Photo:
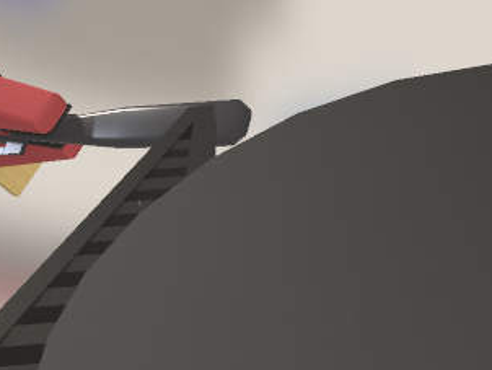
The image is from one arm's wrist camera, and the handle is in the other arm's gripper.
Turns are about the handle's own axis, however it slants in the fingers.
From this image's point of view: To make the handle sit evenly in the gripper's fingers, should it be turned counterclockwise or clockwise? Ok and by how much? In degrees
12 deg clockwise
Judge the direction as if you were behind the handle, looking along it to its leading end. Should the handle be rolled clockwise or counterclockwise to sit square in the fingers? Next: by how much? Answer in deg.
12 deg counterclockwise
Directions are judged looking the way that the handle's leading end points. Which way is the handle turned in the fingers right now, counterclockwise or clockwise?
Clockwise
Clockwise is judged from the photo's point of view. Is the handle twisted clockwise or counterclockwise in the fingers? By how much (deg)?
12 deg counterclockwise
